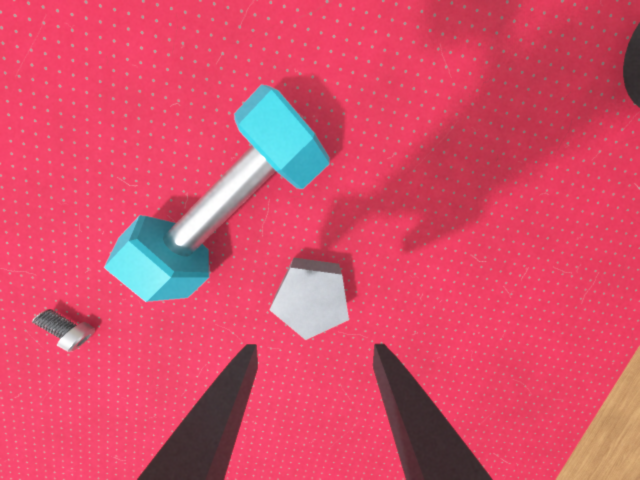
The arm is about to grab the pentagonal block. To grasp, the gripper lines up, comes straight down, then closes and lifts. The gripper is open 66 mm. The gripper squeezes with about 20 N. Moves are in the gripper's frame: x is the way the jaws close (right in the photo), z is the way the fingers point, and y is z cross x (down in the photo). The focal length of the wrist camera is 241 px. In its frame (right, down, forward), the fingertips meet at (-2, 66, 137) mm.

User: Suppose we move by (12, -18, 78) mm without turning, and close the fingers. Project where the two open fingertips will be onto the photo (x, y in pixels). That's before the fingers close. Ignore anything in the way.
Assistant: (291, 274) and (367, 274)

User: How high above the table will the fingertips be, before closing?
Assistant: 22 mm

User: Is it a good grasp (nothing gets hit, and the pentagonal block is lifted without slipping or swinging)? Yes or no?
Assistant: No

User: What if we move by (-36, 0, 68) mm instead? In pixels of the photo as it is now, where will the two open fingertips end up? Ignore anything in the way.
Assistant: (234, 297) and (312, 297)

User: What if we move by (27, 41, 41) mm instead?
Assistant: (307, 362) and (392, 362)

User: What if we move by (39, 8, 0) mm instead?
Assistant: (325, 366) and (439, 365)

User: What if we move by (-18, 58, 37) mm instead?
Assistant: (249, 385) and (335, 385)
